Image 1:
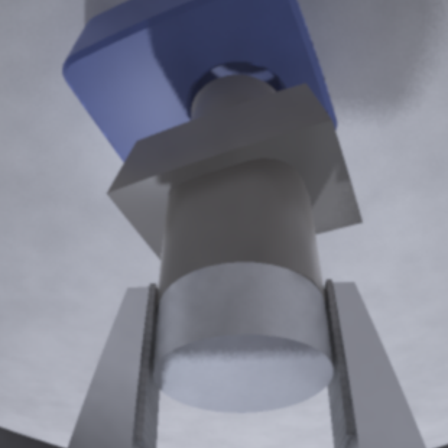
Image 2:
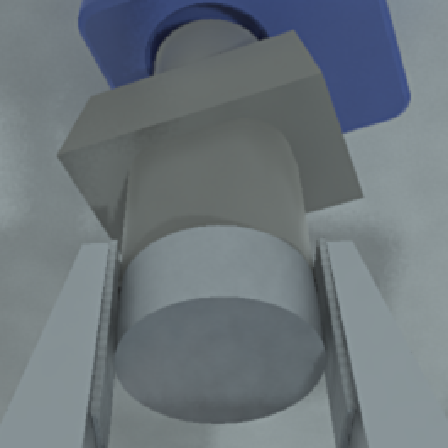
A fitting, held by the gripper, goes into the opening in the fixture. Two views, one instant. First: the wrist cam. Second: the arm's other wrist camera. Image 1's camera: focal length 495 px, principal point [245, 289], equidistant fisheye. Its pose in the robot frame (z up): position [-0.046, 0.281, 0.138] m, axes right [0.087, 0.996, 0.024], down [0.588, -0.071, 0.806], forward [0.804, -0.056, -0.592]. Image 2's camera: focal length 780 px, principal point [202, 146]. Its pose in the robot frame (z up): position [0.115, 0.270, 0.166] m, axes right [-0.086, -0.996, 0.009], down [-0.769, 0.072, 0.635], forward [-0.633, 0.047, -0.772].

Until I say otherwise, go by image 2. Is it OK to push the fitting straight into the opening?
Yes. It's lined up and straight, so guide it straight in.
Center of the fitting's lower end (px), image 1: [237, 111]
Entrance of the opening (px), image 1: [238, 106]
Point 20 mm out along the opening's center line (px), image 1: [239, 152]
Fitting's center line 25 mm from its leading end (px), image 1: [238, 174]
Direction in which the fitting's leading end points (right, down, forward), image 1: [-0.02, -0.81, 0.59]
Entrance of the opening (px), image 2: [209, 59]
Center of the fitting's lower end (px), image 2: [210, 65]
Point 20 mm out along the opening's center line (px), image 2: [210, 116]
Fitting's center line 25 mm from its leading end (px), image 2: [213, 140]
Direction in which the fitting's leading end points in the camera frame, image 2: [-0.01, -0.63, 0.78]
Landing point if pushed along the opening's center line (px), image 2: [210, 59]
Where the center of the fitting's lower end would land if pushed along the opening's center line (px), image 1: [237, 106]
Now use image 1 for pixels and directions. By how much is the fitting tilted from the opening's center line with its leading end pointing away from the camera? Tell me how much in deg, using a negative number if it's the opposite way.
-0.4
